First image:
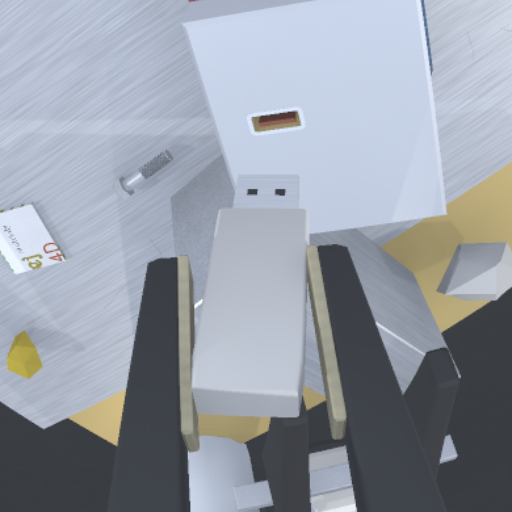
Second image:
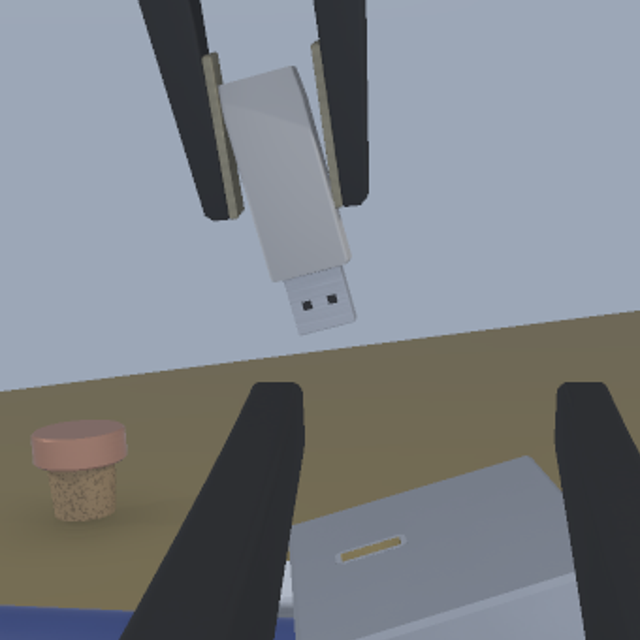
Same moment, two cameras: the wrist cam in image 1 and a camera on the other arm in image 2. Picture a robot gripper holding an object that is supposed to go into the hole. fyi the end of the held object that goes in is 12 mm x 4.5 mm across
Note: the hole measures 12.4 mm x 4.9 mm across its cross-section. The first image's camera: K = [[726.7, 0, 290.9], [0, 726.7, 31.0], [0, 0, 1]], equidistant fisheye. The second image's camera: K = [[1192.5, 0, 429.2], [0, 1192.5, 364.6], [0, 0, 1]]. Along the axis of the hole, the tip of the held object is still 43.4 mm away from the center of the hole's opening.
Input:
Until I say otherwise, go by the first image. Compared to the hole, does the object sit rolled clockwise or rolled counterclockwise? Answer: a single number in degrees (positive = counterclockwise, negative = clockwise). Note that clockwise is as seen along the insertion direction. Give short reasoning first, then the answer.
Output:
Across its leading end, its midline runs from (238, 182) to (299, 182)
Matched to the hole, that would run from (239, 186) to (298, 178)
So it's rolled about 10° clockwise
Answer: -10
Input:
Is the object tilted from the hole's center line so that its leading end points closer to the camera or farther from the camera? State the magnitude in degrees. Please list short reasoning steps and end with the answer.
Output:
If it were straight, the object would be seen about 40° from end-on
It's seen about 39° from end-on
Its tail end leans 40 - 39 = 1° closer to the camera, so its leading end points farther from the camera
Answer: 1° farther
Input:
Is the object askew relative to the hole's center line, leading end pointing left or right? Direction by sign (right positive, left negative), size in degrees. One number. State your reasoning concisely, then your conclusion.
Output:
Leading end at (268, 182)
50 mm back along its center line: (246, 392)
If it were straight, that would be at (247, 394)
The difference has a component of 0.5 px left
At about 6.87 px/mm, that's 0.5 / 6.87 = 0.1 mm
Its tail end leans asin(0.1 / 50) = 0° that way
Answer: 0
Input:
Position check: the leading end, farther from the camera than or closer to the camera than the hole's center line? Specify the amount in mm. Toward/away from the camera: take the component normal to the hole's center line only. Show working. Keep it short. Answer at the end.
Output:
The first image: leading end at (268, 182), hole at (276, 121)
The second image: leading end at (328, 327), hole at (370, 549)
Let g be the gap along the axis, d the offset away from the first image's camera, and s the offset to the right in the first image
s ≈ -0.2 mm
In the first image it looks 12.2 mm out along the axis: 0.57 g + 0.82 d = 12.2
In the second image it looks 45.8 mm out along the axis: 0.94 g - 0.32 d - 0.1 s = 45.8
Solving: g = 43.5 mm, d = -15.3 mm
Answer: 15.3 mm closer
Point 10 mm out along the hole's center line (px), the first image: (273, 144)
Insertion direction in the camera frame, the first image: [0.04, -0.46, 0.88]
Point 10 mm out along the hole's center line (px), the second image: (357, 503)
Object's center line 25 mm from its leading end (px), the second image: (295, 209)
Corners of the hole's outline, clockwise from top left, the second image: (340, 554), (399, 536), (401, 544), (342, 562)
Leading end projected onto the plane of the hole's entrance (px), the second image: (384, 520)
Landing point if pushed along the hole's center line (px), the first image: (280, 70)
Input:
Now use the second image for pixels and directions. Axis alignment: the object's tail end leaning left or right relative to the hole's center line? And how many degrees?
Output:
0°
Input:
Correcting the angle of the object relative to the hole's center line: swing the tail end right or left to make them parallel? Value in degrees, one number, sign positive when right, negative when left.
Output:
0
